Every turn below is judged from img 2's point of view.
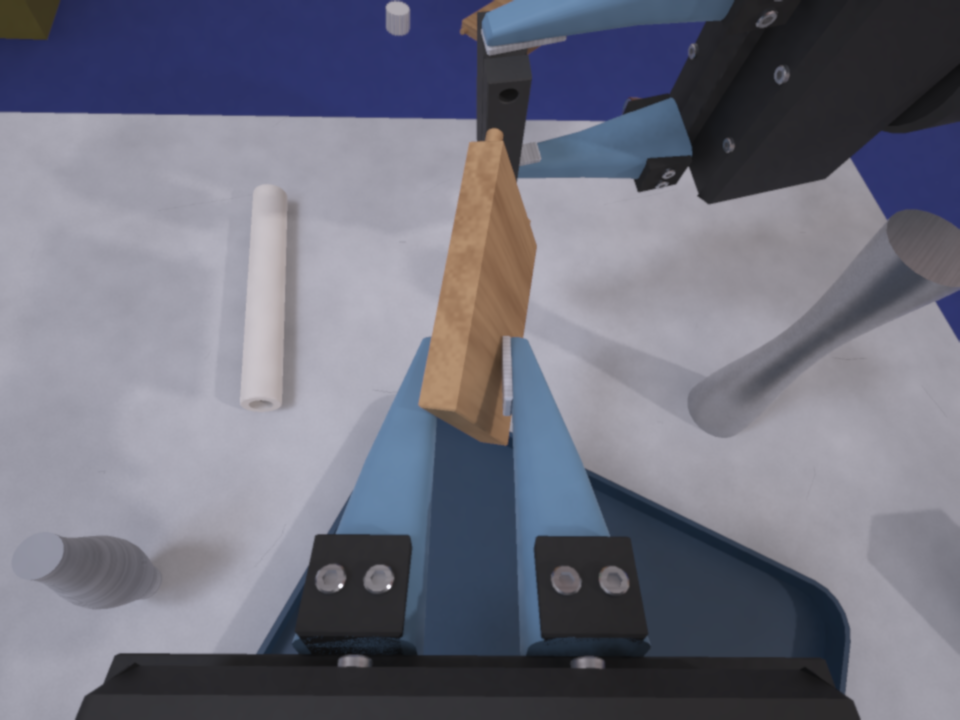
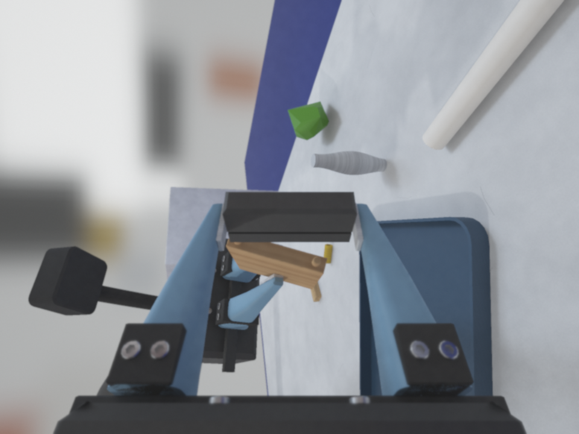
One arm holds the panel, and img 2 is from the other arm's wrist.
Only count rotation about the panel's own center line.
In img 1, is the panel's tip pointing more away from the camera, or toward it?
away
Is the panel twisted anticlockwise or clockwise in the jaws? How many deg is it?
clockwise, 15 degrees
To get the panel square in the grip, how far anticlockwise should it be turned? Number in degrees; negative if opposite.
+15
